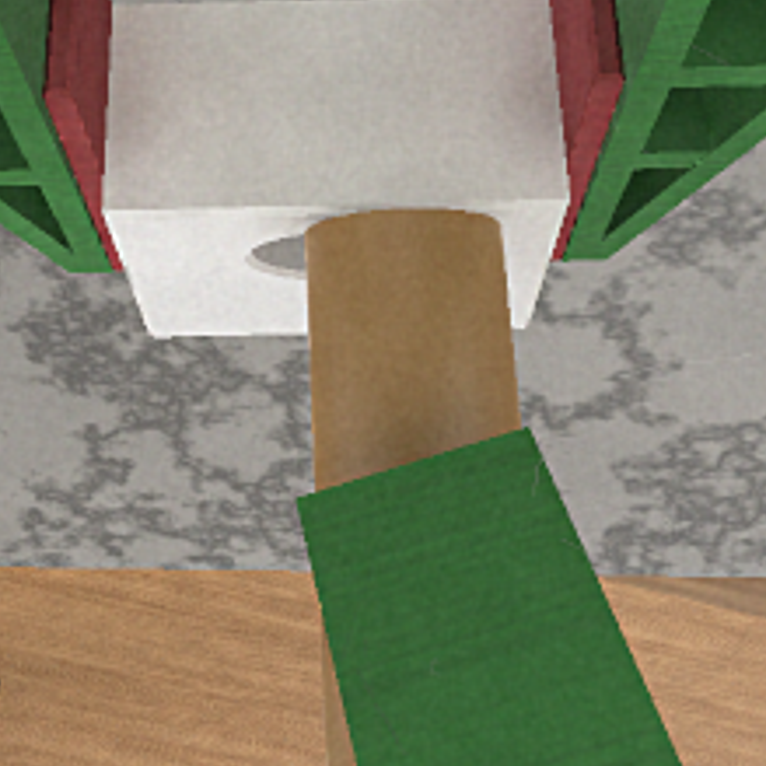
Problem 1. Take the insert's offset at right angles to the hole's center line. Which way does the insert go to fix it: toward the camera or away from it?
Away from the camera, 6.4 mm.

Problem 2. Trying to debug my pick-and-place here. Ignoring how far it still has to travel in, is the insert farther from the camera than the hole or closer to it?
Closer

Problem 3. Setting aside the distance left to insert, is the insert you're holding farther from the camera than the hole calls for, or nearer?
Nearer

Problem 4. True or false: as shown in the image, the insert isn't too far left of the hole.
True

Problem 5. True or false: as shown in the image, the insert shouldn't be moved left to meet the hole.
False

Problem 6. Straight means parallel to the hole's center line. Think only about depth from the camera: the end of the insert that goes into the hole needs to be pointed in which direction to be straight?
Away from the camera

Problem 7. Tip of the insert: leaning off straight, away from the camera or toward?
Toward

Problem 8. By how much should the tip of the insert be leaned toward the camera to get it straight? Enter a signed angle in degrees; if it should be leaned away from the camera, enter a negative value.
-2°

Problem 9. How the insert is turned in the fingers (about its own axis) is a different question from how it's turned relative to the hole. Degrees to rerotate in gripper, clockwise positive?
-6°

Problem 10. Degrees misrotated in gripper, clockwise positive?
+6°
